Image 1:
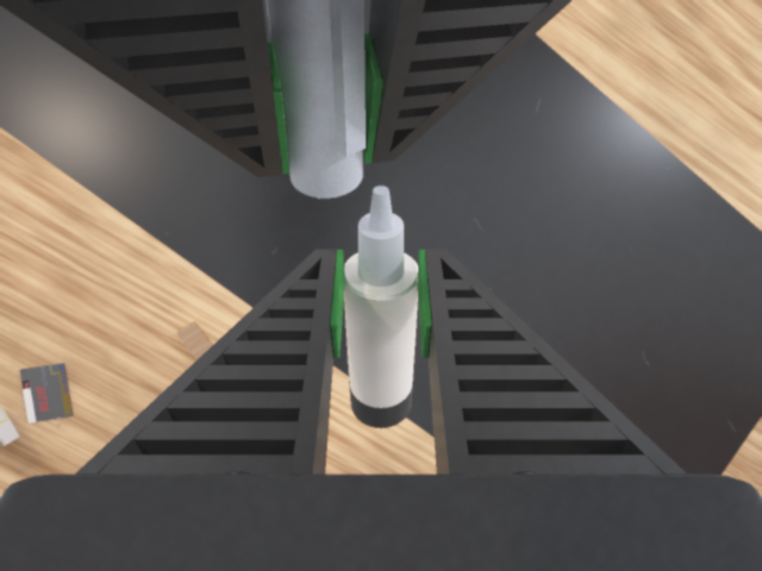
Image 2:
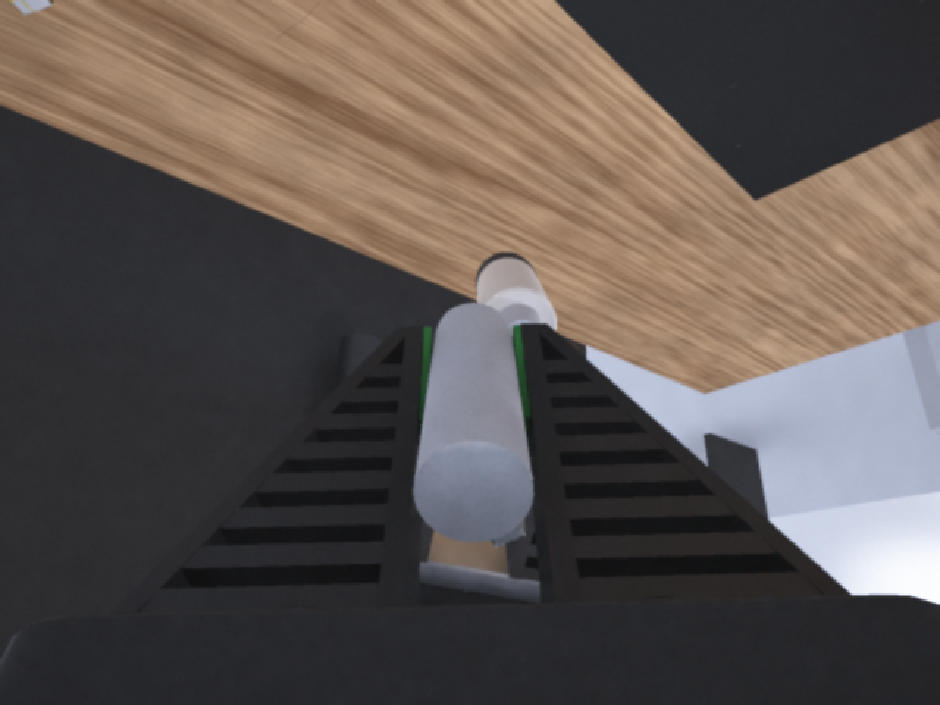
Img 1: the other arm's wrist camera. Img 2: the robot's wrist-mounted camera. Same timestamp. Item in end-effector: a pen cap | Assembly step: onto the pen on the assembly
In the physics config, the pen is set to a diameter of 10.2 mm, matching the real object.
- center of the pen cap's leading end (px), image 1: (326, 175)
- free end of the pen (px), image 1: (381, 190)
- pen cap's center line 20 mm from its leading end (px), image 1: (319, 78)
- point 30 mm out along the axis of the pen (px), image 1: (381, 29)
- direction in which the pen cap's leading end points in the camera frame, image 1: [-0.01, 0.65, 0.76]
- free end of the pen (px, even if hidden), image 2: (525, 354)
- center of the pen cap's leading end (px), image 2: (473, 338)
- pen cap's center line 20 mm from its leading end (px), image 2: (473, 384)
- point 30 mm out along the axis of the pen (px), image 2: (542, 415)
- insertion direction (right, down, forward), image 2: [0.00, -0.29, 0.96]
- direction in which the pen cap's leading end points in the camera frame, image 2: [0.00, -0.38, 0.93]
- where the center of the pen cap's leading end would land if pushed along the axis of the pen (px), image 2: (473, 335)
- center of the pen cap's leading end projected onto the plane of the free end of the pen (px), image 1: (327, 185)
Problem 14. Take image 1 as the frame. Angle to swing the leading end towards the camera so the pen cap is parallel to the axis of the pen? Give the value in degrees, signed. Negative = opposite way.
5
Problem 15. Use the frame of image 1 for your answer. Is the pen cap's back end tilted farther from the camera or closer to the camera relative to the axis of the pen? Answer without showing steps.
closer
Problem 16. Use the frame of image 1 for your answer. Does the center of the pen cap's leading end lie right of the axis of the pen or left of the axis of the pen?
left
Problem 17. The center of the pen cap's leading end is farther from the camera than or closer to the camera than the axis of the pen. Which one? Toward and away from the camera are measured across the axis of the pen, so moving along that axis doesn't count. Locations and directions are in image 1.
farther
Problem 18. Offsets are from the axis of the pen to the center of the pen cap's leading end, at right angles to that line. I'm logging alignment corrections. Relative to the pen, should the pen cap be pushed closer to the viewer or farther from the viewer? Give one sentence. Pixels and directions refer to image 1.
It should be pushed closer to the viewer.
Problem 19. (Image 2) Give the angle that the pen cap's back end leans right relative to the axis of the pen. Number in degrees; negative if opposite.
-1
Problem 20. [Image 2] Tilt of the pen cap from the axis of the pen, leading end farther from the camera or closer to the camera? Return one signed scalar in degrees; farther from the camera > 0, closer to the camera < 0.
-5
